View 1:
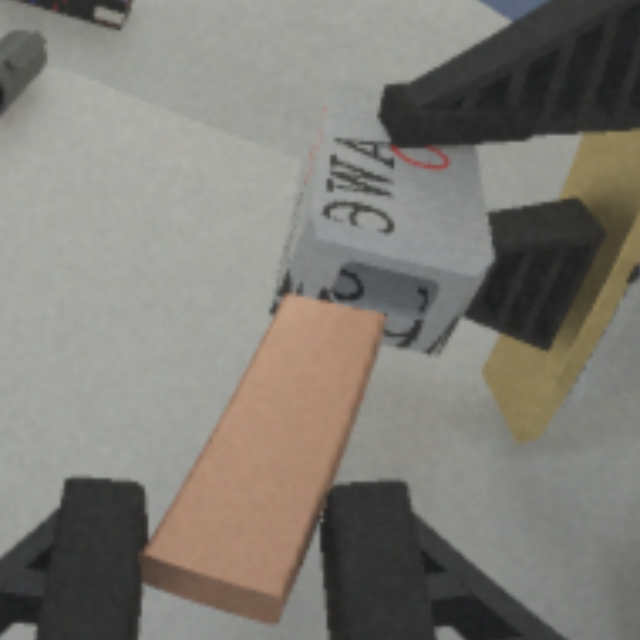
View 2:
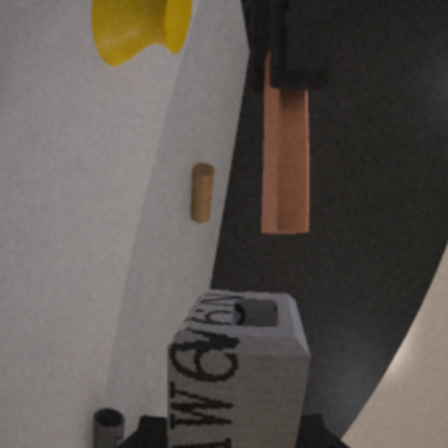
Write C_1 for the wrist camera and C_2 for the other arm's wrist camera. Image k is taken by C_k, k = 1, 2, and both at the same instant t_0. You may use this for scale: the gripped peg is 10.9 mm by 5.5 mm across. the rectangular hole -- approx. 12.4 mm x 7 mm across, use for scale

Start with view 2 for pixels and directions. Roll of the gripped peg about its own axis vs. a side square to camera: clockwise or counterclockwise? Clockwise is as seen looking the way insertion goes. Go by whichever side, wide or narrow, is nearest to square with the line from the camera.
counterclockwise
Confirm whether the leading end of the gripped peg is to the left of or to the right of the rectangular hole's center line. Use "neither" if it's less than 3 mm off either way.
right
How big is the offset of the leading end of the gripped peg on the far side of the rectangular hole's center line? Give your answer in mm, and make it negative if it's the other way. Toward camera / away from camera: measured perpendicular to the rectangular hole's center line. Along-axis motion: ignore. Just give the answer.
7.0
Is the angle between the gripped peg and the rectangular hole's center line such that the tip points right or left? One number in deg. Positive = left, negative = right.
-1
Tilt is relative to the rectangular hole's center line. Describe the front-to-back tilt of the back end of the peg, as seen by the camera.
Leaning away from the camera
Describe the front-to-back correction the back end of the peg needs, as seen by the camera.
Leaning toward the camera
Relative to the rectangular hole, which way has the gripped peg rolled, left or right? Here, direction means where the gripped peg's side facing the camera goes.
right
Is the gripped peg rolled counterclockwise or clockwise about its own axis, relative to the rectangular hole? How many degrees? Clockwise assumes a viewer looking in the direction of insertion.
12 degrees counterclockwise
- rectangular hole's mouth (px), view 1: [384, 291]
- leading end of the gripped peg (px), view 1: [331, 322]
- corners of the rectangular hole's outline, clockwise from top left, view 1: [344, 258], [444, 282], [422, 322], [326, 299]
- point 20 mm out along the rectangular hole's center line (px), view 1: [378, 417]
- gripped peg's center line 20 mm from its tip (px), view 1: [272, 462]
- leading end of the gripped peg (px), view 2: [283, 232]
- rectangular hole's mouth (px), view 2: [255, 311]
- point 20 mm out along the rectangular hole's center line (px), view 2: [262, 181]
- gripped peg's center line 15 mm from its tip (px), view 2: [284, 146]
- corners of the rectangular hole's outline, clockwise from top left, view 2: [235, 297], [276, 299], [279, 327], [228, 324]
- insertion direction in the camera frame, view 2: [-0.05, 0.99, -0.10]
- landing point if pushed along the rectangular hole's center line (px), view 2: [278, 298]
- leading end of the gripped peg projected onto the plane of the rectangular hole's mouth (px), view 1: [340, 255]
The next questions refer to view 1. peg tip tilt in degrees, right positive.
10
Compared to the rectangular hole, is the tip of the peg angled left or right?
Right.
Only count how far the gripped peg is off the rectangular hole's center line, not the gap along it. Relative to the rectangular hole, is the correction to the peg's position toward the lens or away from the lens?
Away from the lens
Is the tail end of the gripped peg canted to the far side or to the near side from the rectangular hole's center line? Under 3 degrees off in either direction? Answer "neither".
neither
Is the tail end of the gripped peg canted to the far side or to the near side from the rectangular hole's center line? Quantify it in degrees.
2 degrees to the near side
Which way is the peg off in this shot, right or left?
It's off to the left.
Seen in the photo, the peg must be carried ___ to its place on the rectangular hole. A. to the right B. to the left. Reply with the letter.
A
